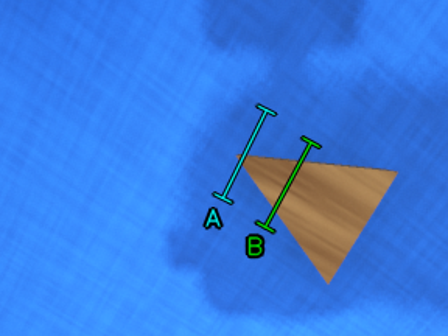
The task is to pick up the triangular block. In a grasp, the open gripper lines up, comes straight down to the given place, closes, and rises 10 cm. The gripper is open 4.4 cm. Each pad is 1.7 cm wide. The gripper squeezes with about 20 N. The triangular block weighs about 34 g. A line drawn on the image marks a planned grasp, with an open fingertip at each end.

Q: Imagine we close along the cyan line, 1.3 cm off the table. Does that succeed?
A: Yes.
